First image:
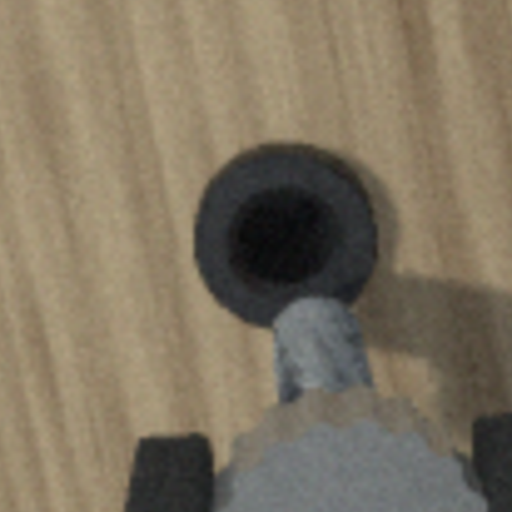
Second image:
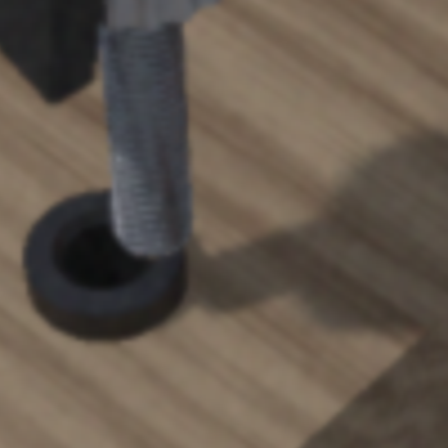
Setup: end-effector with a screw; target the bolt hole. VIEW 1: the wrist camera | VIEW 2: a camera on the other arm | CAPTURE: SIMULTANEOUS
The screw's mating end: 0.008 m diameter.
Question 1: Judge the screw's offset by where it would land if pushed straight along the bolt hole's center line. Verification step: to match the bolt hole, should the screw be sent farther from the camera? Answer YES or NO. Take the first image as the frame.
NO
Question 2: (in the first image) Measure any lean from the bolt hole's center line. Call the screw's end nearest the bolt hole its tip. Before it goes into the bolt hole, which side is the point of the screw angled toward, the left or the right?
It's angled toward the left.
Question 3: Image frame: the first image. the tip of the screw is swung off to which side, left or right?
left
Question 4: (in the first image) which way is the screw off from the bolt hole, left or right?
right
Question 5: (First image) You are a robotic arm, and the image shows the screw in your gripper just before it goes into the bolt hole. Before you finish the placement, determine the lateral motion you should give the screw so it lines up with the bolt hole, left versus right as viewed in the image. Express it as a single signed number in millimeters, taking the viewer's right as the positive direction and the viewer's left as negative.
-2.2 mm
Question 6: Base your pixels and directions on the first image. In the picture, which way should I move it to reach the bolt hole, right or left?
left
